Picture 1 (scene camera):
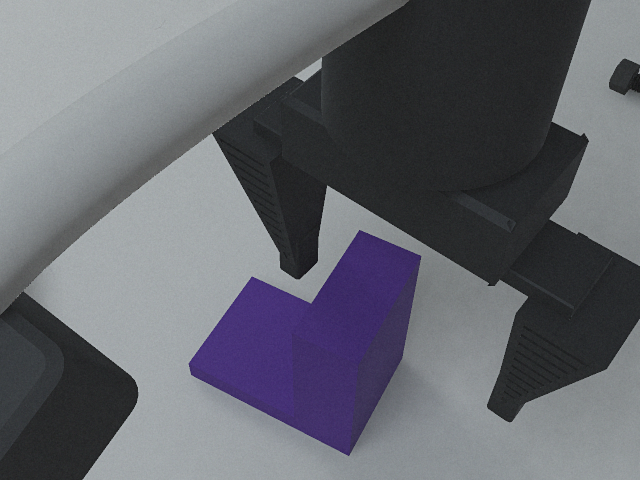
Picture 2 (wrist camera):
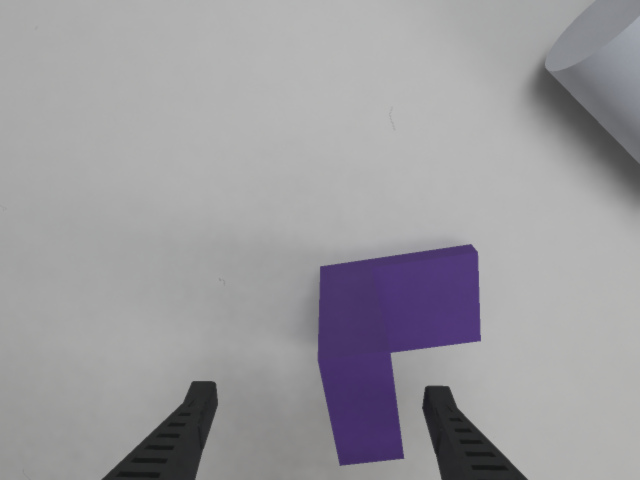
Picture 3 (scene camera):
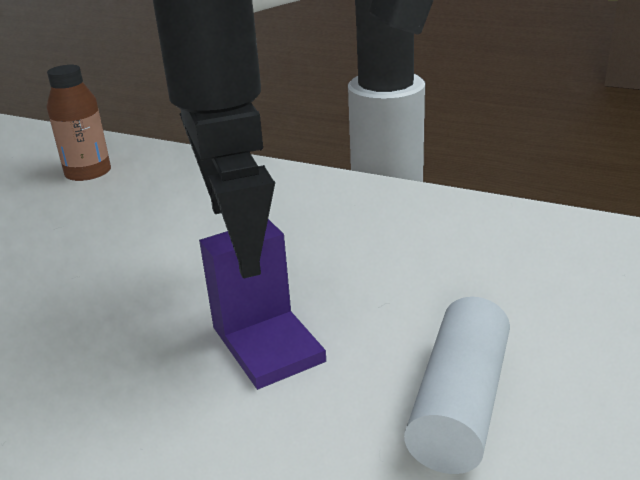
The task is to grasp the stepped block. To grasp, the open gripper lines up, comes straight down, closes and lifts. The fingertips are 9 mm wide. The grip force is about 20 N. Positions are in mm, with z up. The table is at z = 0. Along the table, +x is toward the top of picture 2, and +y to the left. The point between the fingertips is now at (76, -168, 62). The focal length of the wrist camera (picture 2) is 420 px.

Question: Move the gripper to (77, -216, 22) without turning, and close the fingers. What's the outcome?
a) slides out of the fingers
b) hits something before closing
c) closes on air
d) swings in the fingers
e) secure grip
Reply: b
